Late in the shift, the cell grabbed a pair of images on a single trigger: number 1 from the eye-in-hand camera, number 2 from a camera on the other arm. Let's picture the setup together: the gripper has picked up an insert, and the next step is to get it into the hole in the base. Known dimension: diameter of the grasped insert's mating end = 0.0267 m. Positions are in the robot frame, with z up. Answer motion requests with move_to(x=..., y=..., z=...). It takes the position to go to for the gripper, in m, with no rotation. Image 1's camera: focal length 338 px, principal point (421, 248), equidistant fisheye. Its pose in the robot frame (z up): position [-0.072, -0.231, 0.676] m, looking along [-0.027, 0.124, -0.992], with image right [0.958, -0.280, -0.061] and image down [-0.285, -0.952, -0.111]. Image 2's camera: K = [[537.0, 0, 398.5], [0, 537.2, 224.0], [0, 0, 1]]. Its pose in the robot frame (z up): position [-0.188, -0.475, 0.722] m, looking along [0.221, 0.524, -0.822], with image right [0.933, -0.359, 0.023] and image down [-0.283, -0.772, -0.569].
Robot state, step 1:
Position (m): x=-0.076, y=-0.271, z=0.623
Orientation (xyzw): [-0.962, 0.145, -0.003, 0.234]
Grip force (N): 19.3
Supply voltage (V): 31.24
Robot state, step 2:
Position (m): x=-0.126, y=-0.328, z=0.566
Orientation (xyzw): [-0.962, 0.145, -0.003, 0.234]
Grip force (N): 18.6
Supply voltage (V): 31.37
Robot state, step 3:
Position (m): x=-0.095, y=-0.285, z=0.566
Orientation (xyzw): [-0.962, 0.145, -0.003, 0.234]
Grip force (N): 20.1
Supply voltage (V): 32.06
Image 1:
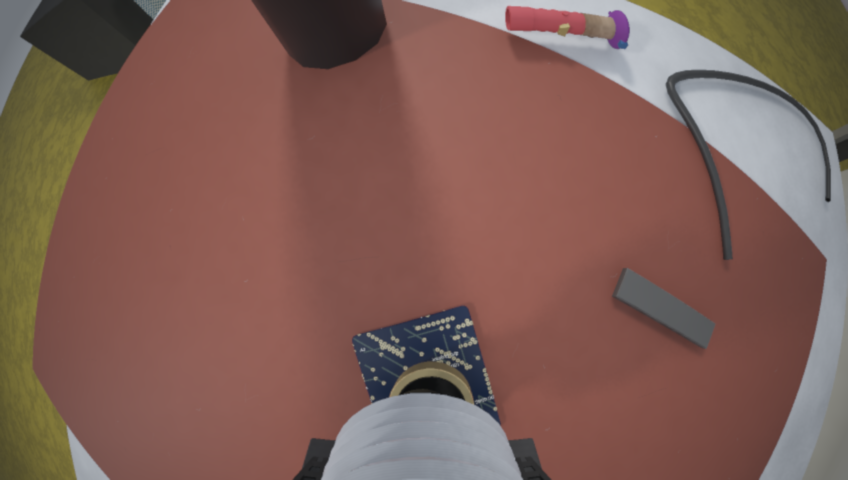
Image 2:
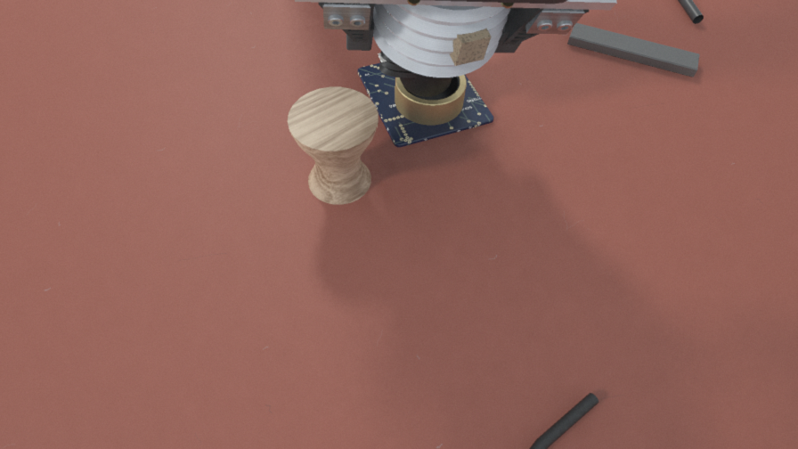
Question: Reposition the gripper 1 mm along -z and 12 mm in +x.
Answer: move_to(x=-0.083, y=-0.285, z=0.565)
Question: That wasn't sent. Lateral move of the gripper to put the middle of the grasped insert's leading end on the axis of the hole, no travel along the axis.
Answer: move_to(x=-0.091, y=-0.285, z=0.566)
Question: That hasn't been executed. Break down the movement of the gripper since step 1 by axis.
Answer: x=-0.019, y=-0.014, z=-0.057
